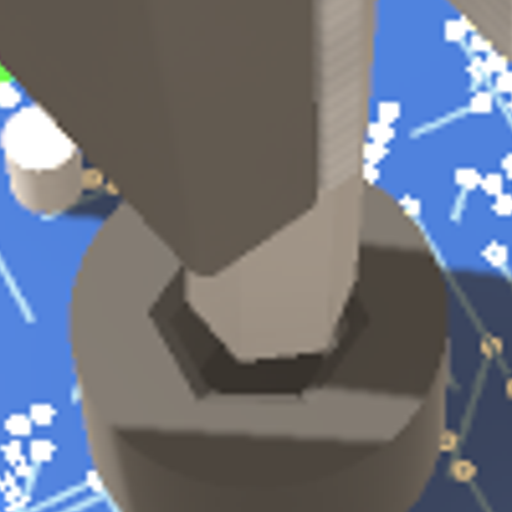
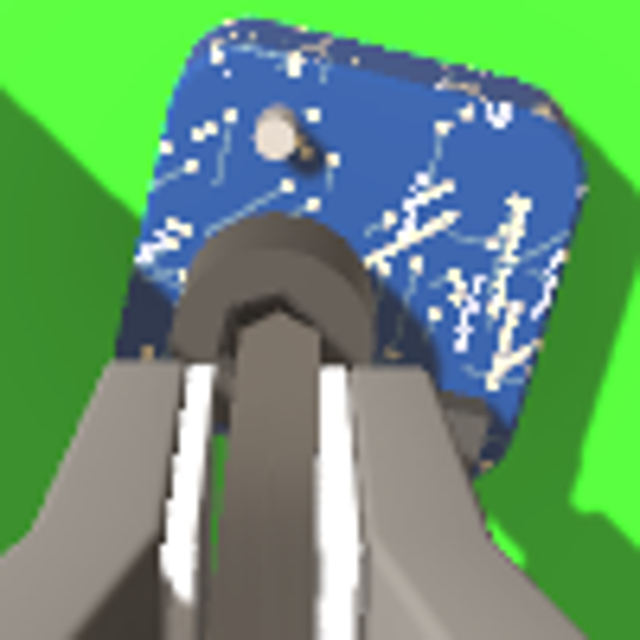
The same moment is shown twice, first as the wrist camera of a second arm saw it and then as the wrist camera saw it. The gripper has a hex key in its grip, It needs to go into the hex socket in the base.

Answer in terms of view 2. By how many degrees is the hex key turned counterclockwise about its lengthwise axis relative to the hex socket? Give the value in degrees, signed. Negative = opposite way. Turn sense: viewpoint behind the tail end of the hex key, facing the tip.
+11

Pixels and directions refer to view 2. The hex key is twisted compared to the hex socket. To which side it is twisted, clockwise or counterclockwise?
Counterclockwise

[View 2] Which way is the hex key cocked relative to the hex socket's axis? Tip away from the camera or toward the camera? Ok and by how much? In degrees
toward, 2°

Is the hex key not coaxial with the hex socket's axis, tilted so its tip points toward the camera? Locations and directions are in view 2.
yes

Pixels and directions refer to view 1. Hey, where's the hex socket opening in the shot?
(259, 315)

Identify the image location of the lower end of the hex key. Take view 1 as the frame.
(271, 294)

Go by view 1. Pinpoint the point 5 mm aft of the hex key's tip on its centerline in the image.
(272, 249)

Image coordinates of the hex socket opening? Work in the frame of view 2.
(271, 345)

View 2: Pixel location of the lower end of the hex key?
(279, 351)

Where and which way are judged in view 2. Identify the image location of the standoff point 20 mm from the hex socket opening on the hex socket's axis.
(259, 434)

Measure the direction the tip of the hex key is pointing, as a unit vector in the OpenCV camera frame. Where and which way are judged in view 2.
[0.03, -0.34, 0.94]

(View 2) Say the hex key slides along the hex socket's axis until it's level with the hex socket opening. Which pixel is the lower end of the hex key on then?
(280, 346)

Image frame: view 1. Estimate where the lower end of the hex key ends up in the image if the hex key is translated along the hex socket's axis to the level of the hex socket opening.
(271, 306)
